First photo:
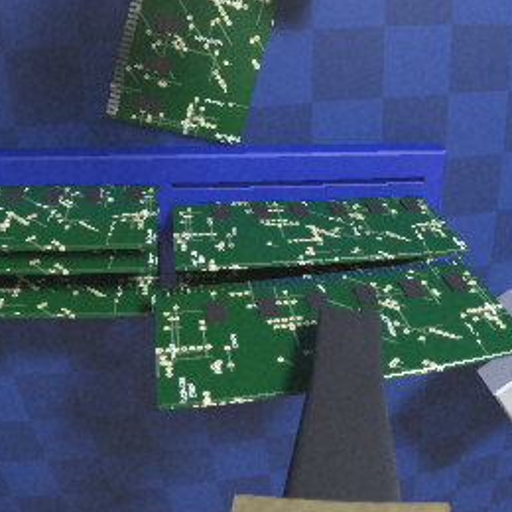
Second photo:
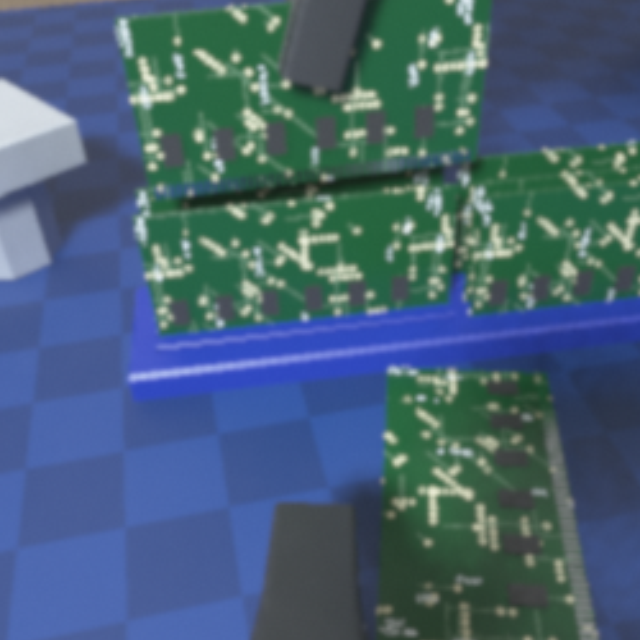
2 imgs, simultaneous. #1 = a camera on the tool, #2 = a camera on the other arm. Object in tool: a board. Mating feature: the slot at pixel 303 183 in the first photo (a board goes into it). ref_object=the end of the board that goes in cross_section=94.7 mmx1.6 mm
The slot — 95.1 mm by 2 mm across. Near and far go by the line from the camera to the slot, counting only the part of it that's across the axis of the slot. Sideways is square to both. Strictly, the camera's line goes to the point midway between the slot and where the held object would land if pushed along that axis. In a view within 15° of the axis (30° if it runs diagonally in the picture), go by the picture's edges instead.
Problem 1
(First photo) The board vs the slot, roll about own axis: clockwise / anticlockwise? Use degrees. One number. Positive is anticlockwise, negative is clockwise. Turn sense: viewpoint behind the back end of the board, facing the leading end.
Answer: 2.8

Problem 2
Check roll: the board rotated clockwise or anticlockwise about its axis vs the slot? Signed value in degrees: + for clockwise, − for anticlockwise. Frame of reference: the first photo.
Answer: -2.8

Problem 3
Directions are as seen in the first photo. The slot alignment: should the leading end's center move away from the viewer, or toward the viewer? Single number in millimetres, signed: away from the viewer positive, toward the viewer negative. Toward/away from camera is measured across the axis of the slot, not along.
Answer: -6.0

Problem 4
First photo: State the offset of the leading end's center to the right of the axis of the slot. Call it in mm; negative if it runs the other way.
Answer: -9.8

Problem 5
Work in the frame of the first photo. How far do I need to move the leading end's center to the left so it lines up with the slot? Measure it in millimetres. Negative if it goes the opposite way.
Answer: -9.8

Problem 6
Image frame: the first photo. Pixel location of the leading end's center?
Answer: [314, 277]

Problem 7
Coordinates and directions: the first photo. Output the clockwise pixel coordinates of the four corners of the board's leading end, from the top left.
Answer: [163, 288], [452, 257], [451, 262], [163, 293]

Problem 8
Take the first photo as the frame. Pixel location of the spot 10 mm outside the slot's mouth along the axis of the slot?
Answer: [308, 194]

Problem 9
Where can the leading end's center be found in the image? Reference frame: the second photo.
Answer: [317, 179]

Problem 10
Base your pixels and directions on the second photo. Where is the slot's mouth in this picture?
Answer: [308, 332]

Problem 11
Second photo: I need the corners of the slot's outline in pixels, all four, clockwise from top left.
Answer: [164, 347], [447, 314], [449, 318], [164, 351]

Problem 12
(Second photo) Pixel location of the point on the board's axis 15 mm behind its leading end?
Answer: [315, 130]

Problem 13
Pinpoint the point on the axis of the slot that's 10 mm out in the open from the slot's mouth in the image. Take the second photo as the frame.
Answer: [307, 307]

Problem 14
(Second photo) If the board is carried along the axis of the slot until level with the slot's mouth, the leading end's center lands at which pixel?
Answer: [324, 312]

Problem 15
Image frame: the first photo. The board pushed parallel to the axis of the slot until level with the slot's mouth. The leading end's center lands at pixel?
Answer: [285, 208]

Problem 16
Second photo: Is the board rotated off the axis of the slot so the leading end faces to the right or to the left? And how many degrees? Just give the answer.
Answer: 0.0°
